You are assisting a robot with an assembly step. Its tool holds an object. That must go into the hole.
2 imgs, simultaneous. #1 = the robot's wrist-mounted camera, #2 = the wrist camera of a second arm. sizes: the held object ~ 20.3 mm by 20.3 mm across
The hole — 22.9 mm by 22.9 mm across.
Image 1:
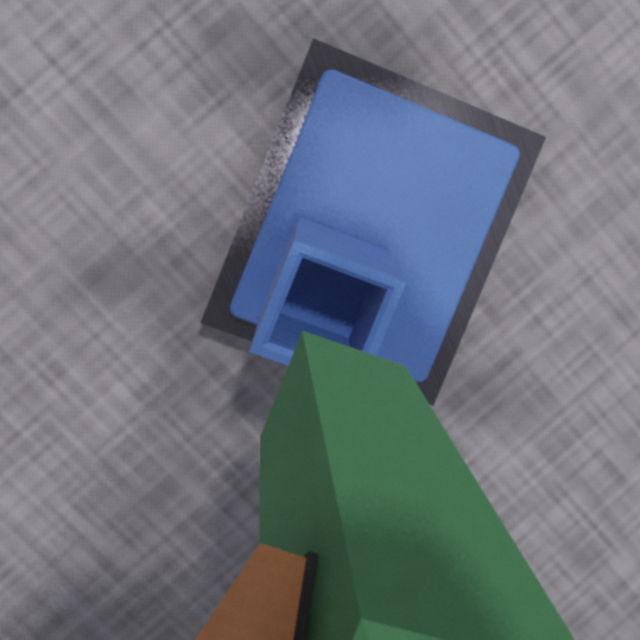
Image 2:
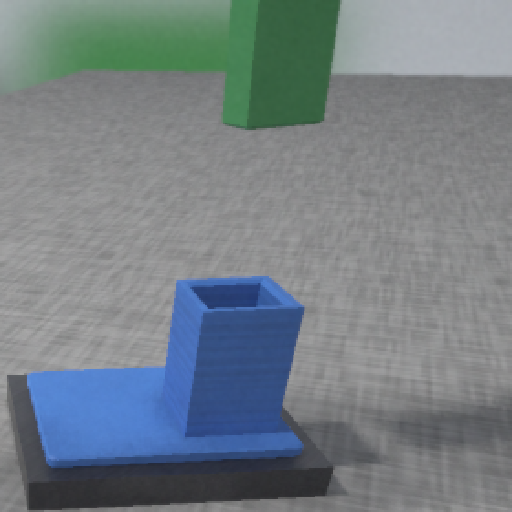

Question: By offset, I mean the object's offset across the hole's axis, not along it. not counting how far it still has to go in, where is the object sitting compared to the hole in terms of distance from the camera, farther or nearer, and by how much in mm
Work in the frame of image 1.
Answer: farther, 1.6 mm

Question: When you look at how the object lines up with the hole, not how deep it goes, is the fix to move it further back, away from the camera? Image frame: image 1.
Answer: No

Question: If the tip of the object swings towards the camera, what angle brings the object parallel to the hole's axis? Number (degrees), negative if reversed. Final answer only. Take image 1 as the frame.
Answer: 1

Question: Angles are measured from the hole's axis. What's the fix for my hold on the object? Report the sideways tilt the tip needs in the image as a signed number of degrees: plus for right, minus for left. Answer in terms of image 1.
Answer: 5°

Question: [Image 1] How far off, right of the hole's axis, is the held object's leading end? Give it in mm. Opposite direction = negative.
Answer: 0.2

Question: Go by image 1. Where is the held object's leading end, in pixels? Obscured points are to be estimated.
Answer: (333, 399)

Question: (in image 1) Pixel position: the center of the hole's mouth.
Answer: (328, 317)

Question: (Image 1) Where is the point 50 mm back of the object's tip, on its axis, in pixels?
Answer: (382, 579)

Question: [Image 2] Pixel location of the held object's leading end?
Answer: (270, 124)

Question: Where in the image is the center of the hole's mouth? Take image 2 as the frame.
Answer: (237, 292)

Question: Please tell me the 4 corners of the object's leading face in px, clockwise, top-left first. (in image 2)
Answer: (225, 125), (291, 119), (319, 123), (248, 130)

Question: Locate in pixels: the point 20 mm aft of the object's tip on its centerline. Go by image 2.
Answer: (280, 36)

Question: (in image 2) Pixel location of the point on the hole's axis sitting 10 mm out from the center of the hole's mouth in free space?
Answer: (243, 259)

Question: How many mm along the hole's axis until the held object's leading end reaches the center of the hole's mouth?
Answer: 45.3 mm

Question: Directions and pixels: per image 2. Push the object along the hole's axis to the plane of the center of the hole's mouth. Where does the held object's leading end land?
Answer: (241, 291)

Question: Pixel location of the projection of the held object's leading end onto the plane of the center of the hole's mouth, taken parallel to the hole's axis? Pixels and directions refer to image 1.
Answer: (329, 323)
